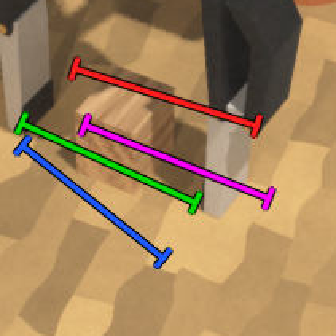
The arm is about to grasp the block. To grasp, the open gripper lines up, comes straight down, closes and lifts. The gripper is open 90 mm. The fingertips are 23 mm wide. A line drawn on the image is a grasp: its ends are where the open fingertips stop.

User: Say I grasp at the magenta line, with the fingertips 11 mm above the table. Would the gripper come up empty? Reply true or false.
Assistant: false
